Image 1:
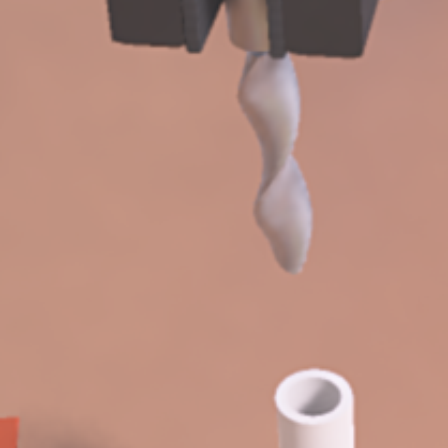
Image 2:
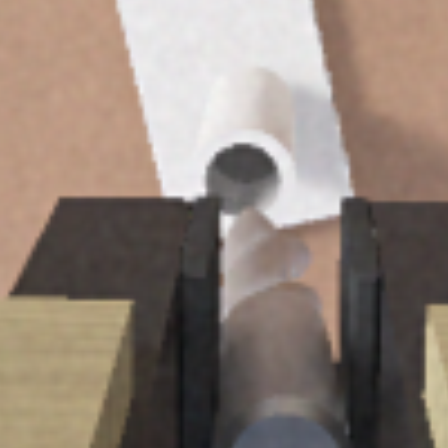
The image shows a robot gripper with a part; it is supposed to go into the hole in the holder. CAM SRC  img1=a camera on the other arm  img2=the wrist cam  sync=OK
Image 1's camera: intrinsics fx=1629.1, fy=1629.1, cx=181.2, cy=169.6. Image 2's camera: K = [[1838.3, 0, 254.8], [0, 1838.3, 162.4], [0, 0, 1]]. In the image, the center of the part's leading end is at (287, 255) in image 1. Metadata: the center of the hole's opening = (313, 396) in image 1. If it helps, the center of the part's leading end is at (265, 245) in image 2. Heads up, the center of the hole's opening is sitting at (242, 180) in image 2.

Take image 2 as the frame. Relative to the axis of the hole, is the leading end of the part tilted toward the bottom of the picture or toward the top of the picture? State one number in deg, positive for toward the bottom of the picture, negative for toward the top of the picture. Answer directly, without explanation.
4
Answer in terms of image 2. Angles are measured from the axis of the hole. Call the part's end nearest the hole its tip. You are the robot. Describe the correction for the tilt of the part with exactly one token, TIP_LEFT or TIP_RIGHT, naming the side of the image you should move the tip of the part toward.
TIP_RIGHT
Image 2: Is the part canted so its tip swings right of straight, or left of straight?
Left
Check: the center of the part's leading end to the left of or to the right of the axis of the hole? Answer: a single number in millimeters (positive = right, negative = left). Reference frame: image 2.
3.2
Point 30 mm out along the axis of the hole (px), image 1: (307, 262)
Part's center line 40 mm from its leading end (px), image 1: (263, 55)
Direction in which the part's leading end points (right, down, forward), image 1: [0.13, 0.76, 0.64]
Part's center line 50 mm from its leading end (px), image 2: (275, 360)
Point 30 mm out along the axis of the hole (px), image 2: (236, 242)
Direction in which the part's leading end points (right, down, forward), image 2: [-0.01, -0.14, 0.99]
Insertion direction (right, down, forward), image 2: [0.02, -0.21, 0.98]
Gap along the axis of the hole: 30.9 mm
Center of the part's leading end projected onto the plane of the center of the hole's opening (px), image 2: (268, 181)
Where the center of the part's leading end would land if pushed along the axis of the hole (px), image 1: (295, 394)
